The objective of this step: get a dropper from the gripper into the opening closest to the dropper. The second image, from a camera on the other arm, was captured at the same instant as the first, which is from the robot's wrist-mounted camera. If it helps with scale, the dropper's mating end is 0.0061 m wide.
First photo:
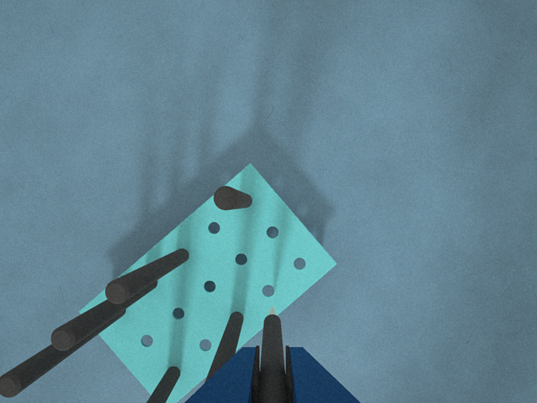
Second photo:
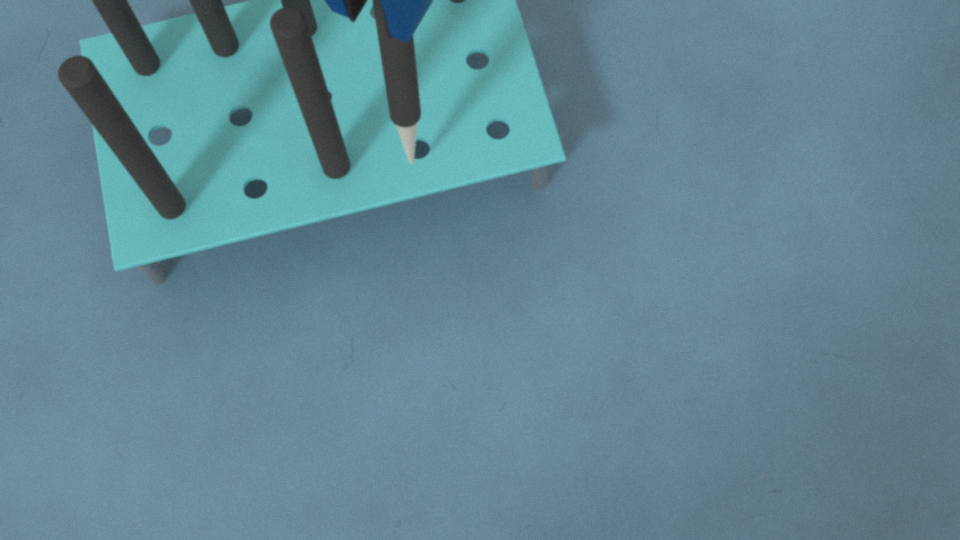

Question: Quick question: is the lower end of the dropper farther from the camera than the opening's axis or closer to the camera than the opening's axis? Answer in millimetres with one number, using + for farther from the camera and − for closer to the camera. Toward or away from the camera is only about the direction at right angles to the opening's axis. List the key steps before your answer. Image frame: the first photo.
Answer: The first photo: tip at (272, 307), opening at (268, 290)
The second photo: tip at (411, 162), opening at (417, 148)
Let g be the gap along the axis, d the offset away from the first photo's camera, and s the offset to the right in the first photo
s ≈ 2.4 mm
In the first photo it looks 8.2 mm out along the axis: 0.27 g + 0.96 d - 0.02 s = 8.2
In the second photo it looks -3.5 mm out along the axis: 0.45 g - 0.71 d - 0.55 s = -3.5
Solving: g = 6.0 mm, d = 6.9 mm
So: 6.9
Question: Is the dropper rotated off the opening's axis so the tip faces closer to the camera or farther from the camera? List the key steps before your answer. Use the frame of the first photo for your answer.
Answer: If it were straight, the dropper would be seen about 18° from end-on
It's seen about 15° from end-on
Its rear end leans 18 - 15 = 3° closer to the camera, so its tip points farther from the camera
So: farther
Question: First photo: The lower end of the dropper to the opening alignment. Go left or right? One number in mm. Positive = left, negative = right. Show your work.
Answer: Tip at (272, 307), opening at (268, 290)
Gap along the axis ≈ 6.0 mm
Pushed straight in, it lands at (272, 303)
Its miss has a component of 4.4 px right
Scale that way ≈ 1.81 px/mm
Offset = 4.4 / 1.81 = 2.4 mm
So: 2.4
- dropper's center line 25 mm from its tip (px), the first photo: (272, 322)
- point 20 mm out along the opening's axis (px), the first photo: (267, 302)
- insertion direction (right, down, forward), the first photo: [0.00, 0.00, 1.00]
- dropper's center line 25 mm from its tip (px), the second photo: (405, 114)
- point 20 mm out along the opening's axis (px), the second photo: (411, 113)
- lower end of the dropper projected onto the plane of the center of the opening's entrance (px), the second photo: (413, 172)
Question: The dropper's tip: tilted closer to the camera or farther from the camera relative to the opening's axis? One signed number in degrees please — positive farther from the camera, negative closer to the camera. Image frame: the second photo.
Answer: -2
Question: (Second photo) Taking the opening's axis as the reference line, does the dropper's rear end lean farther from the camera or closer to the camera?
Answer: farther
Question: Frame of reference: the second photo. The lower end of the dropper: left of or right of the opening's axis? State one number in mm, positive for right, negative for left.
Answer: -2.4
